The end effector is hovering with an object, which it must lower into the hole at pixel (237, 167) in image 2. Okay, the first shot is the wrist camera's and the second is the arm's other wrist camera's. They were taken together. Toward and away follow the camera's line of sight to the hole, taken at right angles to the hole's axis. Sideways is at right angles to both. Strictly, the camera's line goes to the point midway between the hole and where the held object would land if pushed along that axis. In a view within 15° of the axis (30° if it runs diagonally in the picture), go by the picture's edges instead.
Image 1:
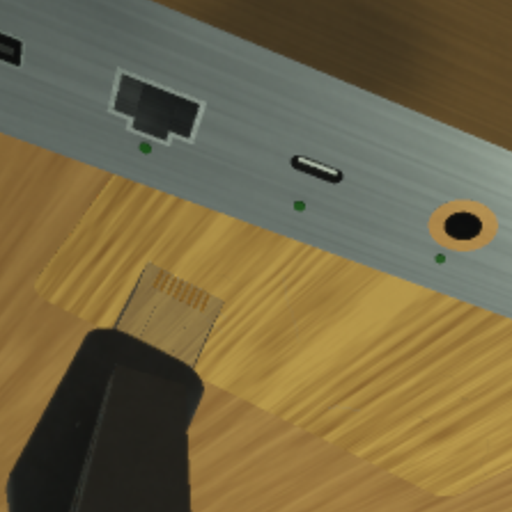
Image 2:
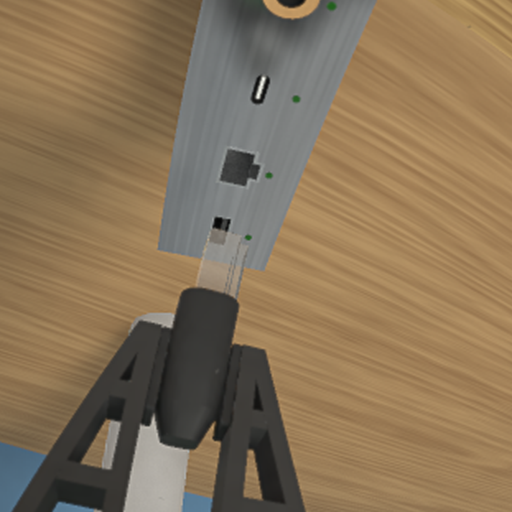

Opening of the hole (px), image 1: [156, 106]
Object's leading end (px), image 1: [180, 294]
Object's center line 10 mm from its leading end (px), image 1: [156, 344]
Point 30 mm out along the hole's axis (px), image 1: [115, 250]
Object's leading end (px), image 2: [222, 243]
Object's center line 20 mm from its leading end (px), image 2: [202, 327]
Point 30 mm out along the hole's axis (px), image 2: [219, 256]
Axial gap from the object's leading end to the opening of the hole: 34 mm
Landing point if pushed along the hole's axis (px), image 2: [242, 139]
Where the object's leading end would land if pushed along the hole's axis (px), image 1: [220, 128]
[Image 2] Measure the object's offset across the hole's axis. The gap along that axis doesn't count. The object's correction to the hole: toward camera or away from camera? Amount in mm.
Away from camera, 10 mm.
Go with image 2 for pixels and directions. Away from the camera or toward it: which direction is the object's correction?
Away from the camera.
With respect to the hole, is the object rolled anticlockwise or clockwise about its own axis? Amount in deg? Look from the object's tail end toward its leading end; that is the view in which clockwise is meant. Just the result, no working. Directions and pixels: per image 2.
3 degrees clockwise
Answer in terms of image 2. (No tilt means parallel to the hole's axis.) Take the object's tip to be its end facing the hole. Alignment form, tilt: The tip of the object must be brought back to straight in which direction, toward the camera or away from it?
The tip must be brought back 9° away from the camera.
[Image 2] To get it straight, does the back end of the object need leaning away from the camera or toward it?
Toward the camera
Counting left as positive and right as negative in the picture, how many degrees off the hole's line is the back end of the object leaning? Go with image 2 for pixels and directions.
3°
